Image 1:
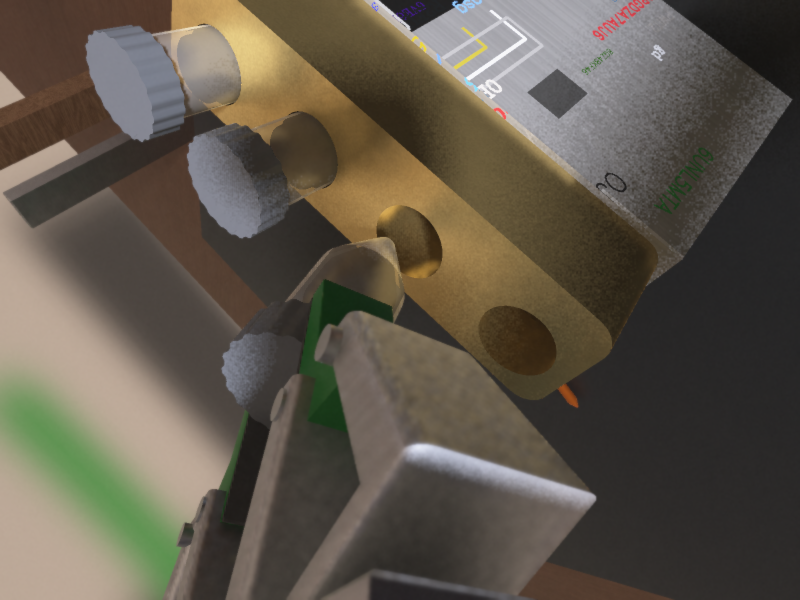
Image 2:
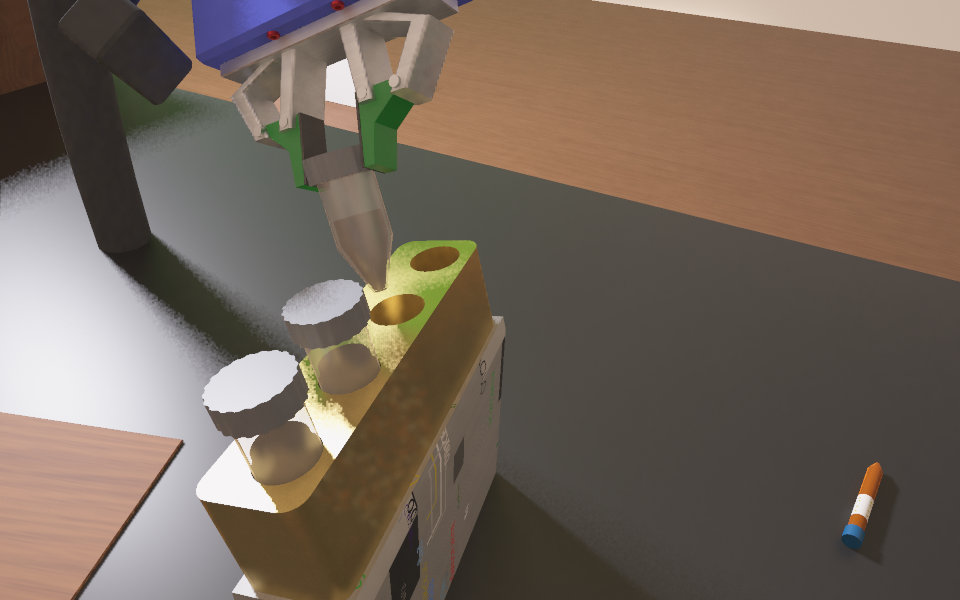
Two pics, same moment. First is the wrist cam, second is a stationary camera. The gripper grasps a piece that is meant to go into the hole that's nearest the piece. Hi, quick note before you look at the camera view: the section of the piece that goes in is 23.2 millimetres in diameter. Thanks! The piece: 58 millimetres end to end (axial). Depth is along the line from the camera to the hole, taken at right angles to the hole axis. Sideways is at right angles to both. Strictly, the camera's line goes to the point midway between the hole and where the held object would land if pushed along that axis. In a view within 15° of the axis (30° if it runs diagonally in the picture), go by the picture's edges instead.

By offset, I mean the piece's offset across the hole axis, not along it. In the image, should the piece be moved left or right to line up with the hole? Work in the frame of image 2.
Right

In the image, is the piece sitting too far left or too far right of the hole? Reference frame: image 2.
Left

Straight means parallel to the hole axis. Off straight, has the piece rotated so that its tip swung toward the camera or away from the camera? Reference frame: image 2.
Toward the camera

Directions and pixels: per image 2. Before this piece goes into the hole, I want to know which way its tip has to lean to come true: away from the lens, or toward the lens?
Away from the lens
